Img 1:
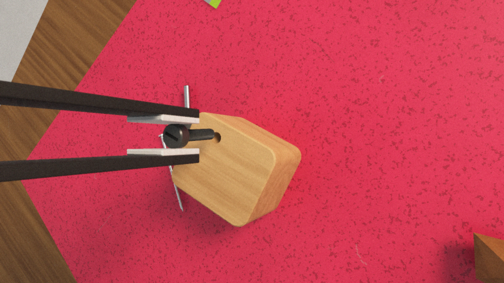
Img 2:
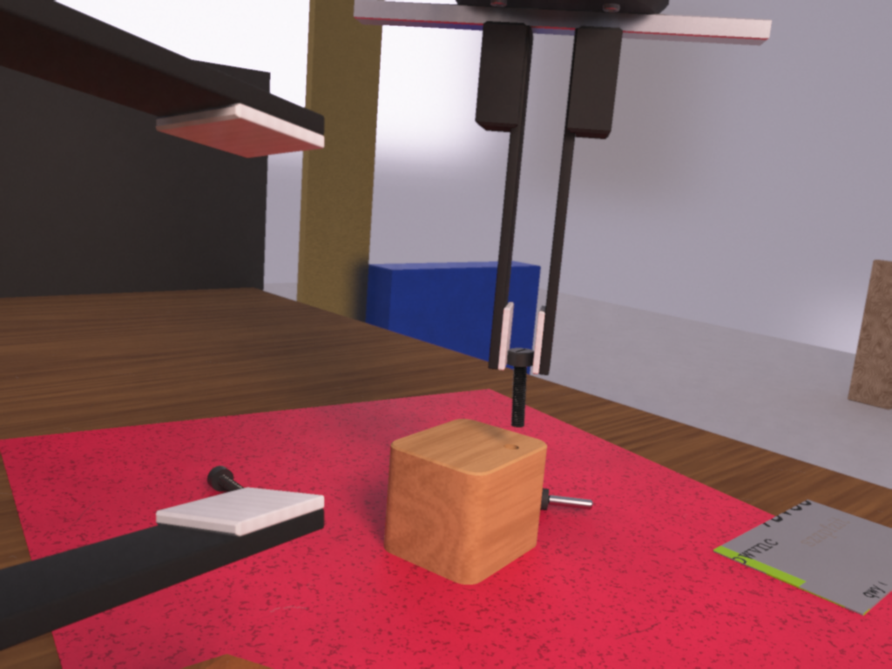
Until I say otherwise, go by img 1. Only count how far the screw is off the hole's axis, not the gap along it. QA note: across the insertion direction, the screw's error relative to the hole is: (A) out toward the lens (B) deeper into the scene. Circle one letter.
A

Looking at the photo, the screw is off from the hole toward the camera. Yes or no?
Yes

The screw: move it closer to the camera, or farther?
Farther

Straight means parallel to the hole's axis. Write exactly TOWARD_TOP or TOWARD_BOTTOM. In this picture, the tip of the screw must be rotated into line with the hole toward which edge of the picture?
TOWARD_BOTTOM

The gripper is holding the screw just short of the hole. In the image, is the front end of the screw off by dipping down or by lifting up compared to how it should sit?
up

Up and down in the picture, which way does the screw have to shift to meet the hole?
Down

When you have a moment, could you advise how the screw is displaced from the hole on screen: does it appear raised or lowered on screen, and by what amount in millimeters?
Raised, 1.7 mm
